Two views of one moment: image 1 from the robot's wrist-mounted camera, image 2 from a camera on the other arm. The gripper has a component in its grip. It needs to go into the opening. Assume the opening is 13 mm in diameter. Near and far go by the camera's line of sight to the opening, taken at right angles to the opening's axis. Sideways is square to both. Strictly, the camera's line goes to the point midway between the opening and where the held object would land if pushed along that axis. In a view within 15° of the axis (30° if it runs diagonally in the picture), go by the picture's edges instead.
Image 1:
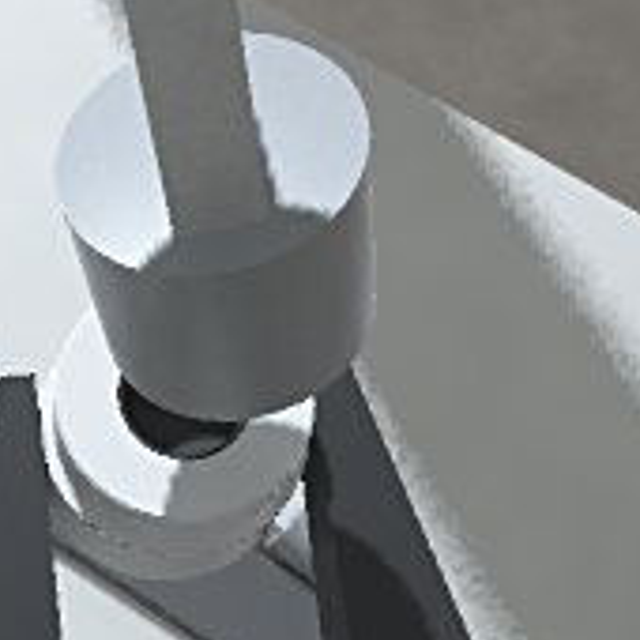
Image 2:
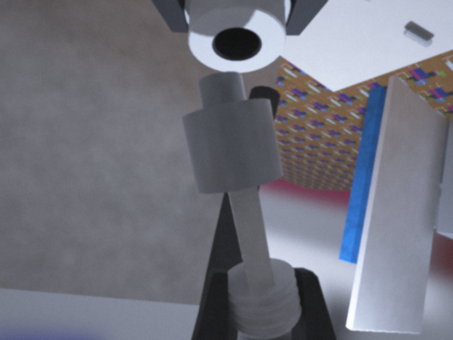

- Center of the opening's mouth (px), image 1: [185, 394]
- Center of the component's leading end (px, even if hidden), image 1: [247, 360]
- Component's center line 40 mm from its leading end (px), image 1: [189, 44]
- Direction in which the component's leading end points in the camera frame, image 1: [0.21, 0.44, 0.87]
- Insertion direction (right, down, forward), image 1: [-0.03, 0.20, 0.98]
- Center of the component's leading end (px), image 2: [219, 78]
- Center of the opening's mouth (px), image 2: [236, 46]
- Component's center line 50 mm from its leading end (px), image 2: [253, 250]
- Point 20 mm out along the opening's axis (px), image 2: [236, 111]
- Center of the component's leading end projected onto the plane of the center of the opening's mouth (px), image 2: [219, 44]
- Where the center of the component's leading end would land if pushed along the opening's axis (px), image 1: [231, 396]

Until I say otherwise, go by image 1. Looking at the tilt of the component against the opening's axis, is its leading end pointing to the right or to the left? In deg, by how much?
Right, 19 degrees

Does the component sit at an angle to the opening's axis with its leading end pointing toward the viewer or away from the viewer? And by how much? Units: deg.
Toward, 9 degrees

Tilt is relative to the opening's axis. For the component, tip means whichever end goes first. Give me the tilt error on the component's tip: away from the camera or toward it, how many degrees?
Toward the camera, 9°

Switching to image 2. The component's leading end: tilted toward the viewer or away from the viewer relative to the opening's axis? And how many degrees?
Toward, 17 degrees

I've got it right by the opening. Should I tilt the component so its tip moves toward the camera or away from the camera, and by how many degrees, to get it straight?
Tip away from the camera, 17°
